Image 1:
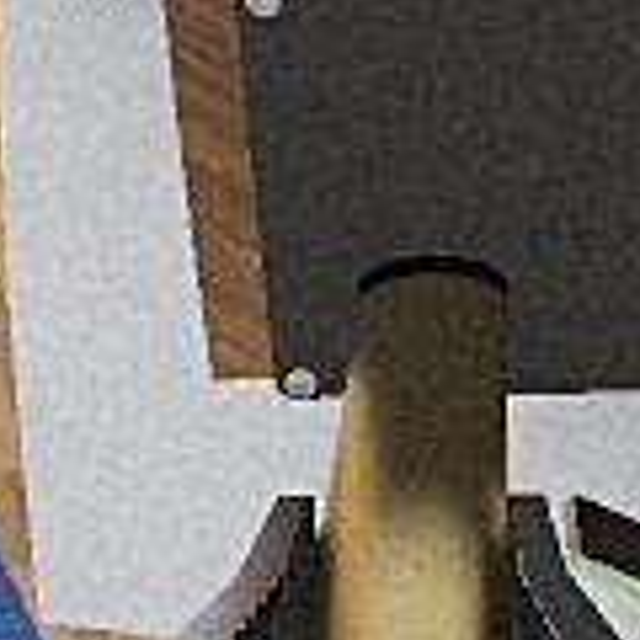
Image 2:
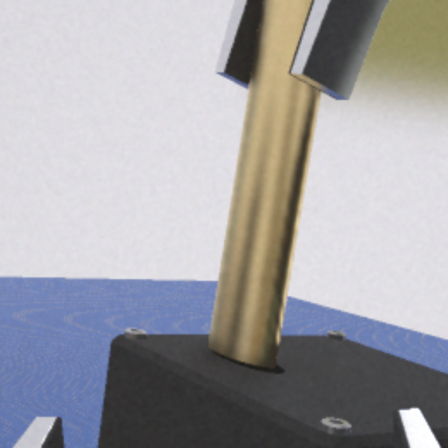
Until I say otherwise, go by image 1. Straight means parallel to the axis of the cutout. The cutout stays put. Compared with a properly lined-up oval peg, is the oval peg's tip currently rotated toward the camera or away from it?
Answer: The tip is rotated 2° away from the camera.
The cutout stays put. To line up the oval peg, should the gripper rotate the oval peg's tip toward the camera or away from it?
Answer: Rotate the tip 2° toward the camera.
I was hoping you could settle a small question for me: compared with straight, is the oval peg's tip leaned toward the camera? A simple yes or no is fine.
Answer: No
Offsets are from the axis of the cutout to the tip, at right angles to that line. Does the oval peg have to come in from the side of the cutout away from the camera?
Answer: Yes
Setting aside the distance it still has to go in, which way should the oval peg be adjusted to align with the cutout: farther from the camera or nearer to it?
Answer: Nearer
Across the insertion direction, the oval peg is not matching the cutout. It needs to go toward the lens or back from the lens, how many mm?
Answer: Toward the lens, 2.4 mm.
